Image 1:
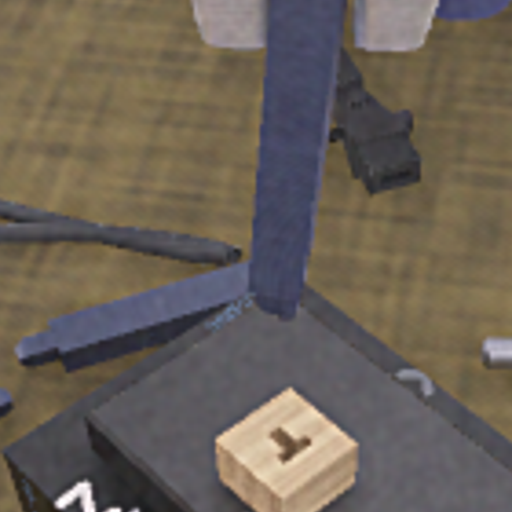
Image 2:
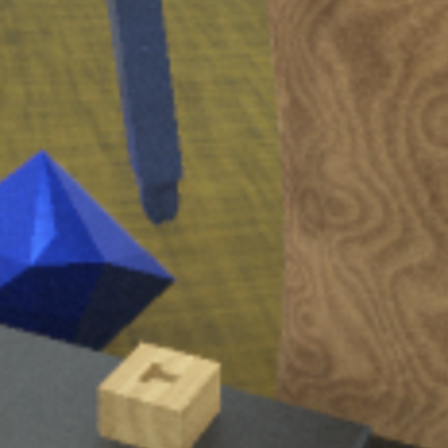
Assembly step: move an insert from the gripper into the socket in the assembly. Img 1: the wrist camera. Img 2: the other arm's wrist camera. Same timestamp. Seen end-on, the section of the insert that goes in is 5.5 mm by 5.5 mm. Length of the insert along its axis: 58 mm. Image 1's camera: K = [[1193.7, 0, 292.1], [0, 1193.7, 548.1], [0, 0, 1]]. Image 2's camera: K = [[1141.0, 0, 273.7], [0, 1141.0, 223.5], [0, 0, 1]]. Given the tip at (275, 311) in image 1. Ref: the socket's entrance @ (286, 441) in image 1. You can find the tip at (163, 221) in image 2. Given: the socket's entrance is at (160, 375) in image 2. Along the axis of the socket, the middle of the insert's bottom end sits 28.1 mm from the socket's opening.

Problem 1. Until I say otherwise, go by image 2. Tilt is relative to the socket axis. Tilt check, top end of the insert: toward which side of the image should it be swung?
Right
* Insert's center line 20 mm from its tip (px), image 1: (288, 197)
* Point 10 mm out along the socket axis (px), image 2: (160, 324)
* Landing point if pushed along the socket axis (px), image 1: (280, 446)
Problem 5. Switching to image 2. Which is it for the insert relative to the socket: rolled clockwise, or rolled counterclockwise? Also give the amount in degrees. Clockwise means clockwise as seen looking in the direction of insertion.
Can't tell exactly from this view: probably between 31° counterclockwise and 60° counterclockwise. A closer look or another angle would help.
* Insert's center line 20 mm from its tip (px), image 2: (146, 99)
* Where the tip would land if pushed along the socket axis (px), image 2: (163, 371)
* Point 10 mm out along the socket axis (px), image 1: (285, 397)
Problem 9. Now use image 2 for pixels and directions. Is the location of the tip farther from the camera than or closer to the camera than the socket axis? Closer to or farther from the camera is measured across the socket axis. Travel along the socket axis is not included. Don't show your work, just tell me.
Farther
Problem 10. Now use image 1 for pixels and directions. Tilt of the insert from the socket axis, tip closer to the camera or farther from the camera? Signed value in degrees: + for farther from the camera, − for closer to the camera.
5
